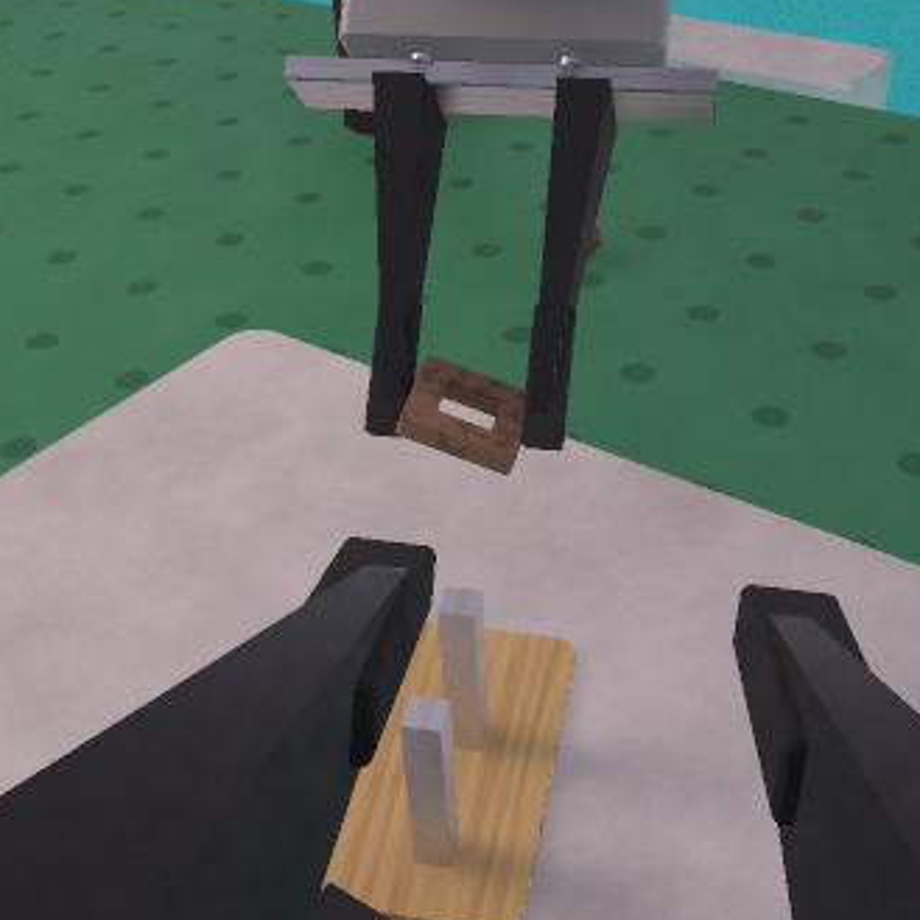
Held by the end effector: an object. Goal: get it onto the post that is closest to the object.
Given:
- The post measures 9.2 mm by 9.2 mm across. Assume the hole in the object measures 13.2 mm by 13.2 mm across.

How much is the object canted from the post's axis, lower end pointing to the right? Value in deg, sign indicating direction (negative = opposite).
-19

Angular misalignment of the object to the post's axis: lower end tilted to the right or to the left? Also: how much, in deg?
Left, 19 degrees

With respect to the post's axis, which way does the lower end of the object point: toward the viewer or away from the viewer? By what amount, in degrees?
Away, 3 degrees

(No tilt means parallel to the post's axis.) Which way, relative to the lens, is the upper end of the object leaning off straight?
Toward the lens

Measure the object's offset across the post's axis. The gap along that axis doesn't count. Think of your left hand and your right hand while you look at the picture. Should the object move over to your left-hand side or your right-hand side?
It should move over to the left-hand side.

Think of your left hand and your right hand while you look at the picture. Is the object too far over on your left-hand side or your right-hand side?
It's too far over on the right-hand side.

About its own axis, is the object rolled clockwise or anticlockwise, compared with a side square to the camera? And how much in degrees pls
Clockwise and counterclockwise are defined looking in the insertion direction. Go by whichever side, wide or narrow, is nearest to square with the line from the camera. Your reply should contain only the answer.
Anticlockwise, 1 degree

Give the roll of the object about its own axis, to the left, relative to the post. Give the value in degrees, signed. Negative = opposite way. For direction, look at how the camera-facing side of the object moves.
-1

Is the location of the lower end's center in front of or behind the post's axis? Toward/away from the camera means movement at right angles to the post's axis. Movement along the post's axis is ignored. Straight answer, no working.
Behind

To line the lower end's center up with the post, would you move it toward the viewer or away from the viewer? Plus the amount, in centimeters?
Toward, 0.97 cm
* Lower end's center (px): (463, 422)
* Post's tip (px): (460, 601)
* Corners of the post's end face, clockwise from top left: (445, 586), (482, 590), (474, 616), (437, 612)
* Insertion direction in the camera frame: [0.03, 0.80, 0.60]
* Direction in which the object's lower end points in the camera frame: [-0.30, 0.74, 0.60]
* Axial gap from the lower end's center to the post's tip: 4.61 cm
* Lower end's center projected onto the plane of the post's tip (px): (470, 574)
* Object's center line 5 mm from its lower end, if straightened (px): (462, 404)
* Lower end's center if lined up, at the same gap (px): (451, 448)
